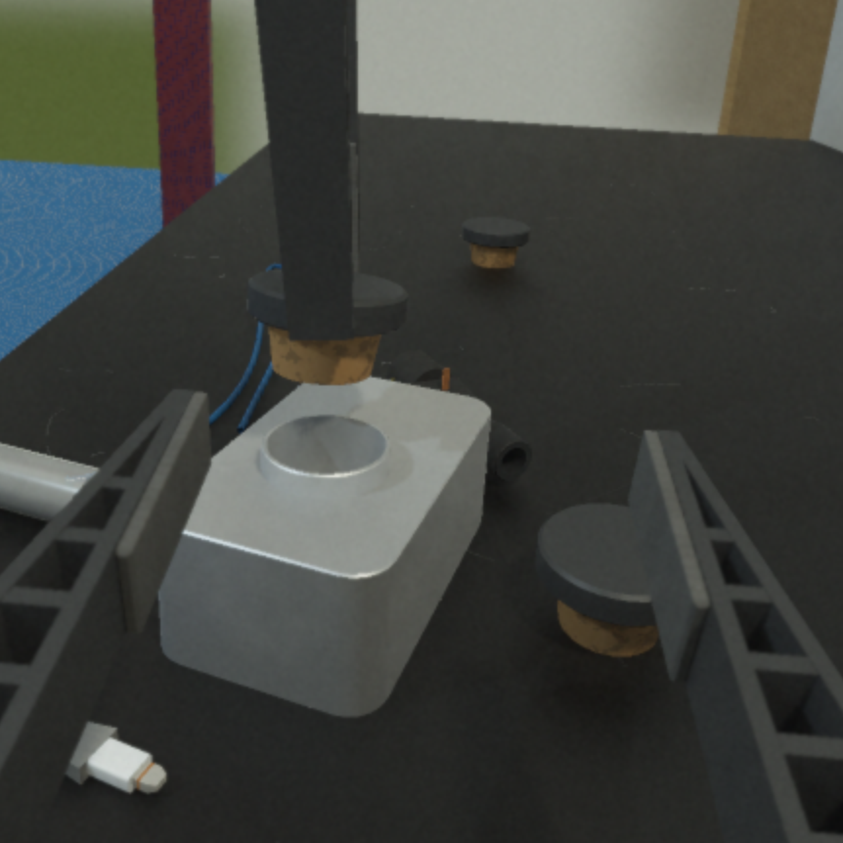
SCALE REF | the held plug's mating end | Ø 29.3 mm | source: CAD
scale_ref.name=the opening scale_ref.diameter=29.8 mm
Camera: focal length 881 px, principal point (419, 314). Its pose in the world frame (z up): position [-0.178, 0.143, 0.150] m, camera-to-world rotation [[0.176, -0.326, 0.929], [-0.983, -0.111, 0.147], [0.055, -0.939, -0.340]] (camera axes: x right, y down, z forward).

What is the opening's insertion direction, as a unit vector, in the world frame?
[0.00, 0.00, -1.00]
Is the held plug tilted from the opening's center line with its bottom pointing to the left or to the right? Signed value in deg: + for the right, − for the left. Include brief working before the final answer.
Bottom at (322, 369)
10 mm back along its center line: (325, 332)
If it were straight, that would be at (322, 334)
The difference has a component of 2.3 px to the right
At about 3.86 px/mm, that's 2.3 / 3.86 = 0.6 mm
Its tail end leans asin(0.6 / 10) = 3° that way, so its bottom points to the left
Final answer: -3
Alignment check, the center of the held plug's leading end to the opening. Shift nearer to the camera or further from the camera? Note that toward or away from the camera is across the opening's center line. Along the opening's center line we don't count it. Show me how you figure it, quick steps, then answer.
Bottom at (322, 369), opening at (326, 442)
Gap along the axis ≈ 12.5 mm
Pushed straight in, it lands at (321, 412)
Its miss has a component of 30.5 px further from the camera
Scale that way ≈ 1.79 px/mm
Offset = 30.5 / 1.79 = 17.0 mm
Final answer: Nearer
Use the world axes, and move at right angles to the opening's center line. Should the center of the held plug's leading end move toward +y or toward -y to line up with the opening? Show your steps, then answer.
Move to the right ≈ 1.6 mm, along [0.27, -0.96, 0.00]
Move further from the camera ≈ -17.1 mm, along [0.96, 0.27, 0.00]
y: 1.6 × -0.96 + -17.1 × 0.27 = -6.2 mm
Final answer: -y
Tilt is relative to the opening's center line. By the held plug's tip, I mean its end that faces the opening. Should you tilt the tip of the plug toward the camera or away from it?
away
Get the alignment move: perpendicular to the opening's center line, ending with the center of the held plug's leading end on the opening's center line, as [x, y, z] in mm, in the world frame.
[-16.0, -6.1, 0.0]
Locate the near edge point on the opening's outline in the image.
(326, 473)
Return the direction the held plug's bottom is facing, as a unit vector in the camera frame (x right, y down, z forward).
[-0.10, 0.97, 0.23]
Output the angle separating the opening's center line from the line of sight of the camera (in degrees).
62
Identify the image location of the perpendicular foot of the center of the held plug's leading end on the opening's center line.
(327, 397)
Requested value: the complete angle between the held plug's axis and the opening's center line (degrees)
7
